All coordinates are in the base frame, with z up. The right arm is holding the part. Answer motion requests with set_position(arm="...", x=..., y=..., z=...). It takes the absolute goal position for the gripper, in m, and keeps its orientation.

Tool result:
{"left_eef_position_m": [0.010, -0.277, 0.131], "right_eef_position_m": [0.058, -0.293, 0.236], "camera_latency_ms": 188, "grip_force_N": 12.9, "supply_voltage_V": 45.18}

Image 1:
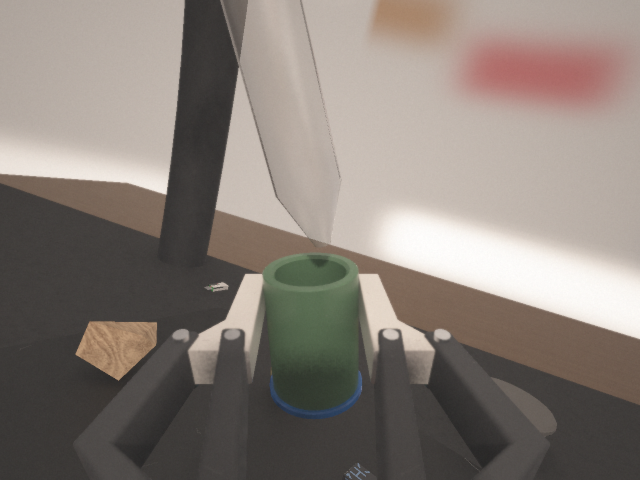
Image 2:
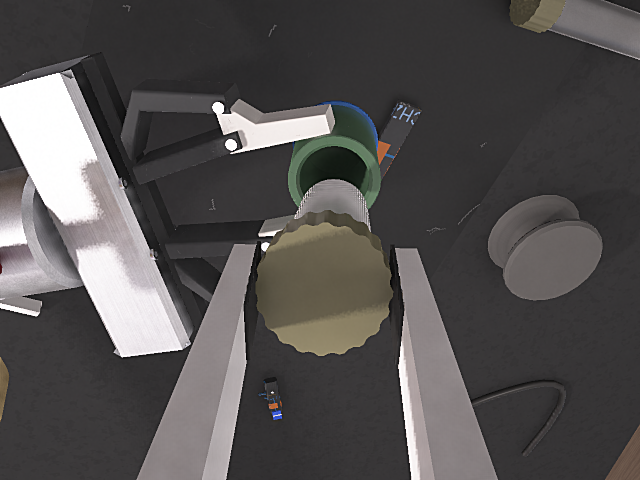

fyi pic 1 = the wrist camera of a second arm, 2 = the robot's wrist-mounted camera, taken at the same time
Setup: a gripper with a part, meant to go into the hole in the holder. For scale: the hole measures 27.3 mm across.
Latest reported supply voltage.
45.18 V
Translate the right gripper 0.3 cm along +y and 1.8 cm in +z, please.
set_position(arm="right", x=0.058, y=-0.290, z=0.254)
